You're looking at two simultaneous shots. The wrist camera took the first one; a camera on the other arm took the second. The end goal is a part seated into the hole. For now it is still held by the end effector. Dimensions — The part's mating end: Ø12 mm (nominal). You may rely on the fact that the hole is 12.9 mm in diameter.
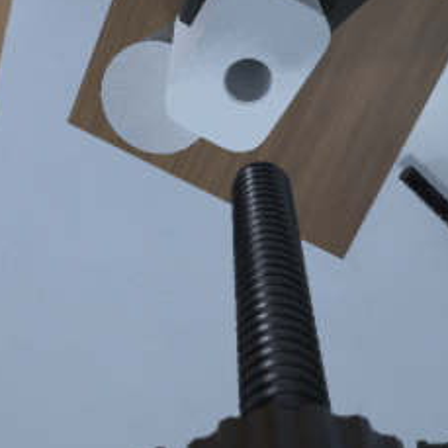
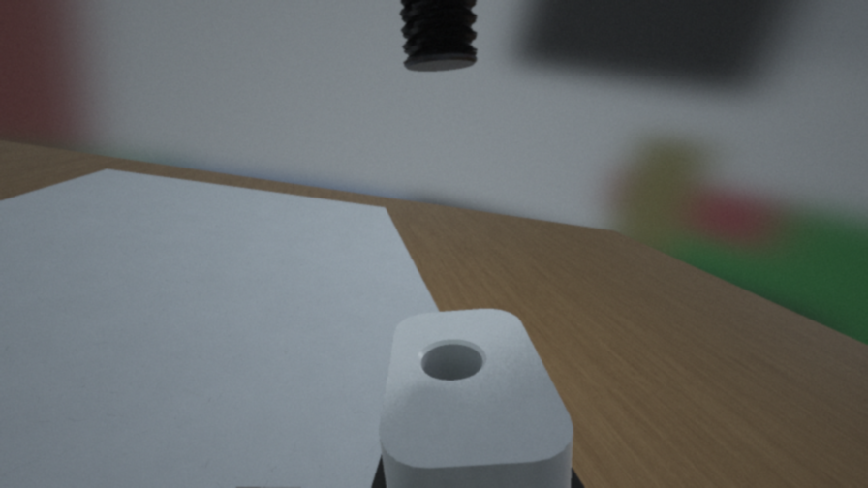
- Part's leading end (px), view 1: (260,186)
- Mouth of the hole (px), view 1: (248,81)
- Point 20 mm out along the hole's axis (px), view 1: (252,116)
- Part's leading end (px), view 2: (440,66)
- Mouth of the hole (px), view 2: (451,357)
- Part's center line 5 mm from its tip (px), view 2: (439,30)
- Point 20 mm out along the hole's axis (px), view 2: (445,267)
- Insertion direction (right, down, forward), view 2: [0.08, 0.95, 0.29]
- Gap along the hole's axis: 54.8 mm
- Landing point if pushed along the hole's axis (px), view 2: (459,363)
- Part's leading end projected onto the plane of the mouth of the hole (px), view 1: (248,73)
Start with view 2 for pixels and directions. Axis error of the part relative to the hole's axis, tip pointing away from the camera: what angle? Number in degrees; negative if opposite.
2
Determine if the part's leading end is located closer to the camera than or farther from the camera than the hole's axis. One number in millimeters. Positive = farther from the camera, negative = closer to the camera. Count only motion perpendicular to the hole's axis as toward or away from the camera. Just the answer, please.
-2.0
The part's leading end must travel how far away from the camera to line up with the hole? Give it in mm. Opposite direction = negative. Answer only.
2.0
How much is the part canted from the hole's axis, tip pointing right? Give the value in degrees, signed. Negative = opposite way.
-1
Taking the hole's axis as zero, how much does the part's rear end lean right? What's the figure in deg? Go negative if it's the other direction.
1
